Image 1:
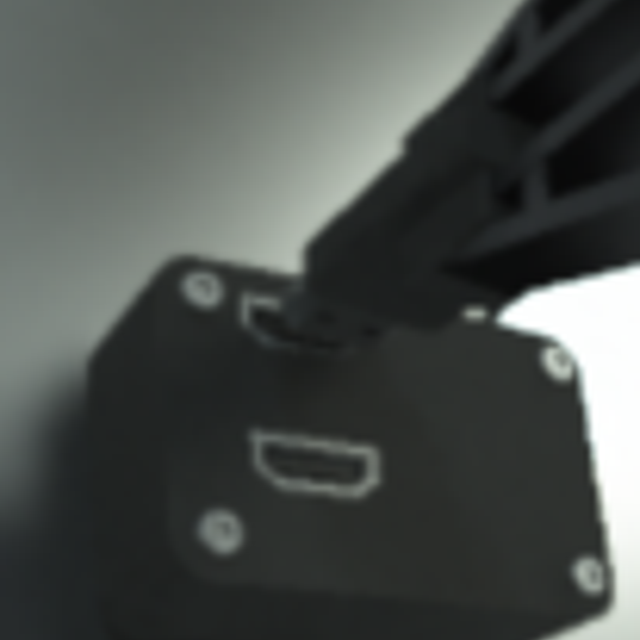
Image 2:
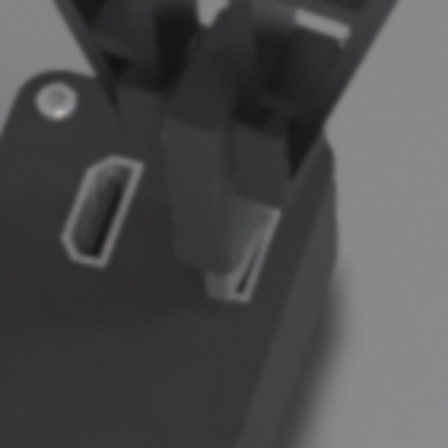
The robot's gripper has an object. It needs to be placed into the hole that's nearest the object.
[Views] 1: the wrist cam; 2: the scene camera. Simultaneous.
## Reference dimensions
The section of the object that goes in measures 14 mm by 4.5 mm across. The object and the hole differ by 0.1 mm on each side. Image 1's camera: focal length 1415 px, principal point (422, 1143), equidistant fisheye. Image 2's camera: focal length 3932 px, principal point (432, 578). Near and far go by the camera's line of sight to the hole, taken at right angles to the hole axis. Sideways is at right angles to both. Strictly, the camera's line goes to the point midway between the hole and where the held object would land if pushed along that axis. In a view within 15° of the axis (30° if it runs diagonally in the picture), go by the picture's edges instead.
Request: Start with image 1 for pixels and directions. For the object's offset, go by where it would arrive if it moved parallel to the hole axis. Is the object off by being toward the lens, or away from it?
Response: Away from the lens, 1.9 mm.

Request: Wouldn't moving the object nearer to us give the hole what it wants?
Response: Yes

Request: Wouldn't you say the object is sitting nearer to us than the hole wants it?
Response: No

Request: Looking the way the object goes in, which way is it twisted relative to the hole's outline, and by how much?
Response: Clockwise, 7°

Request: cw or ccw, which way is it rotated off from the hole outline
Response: cw

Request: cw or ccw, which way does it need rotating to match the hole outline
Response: ccw

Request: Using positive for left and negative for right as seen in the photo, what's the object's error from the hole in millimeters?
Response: -1.9 mm
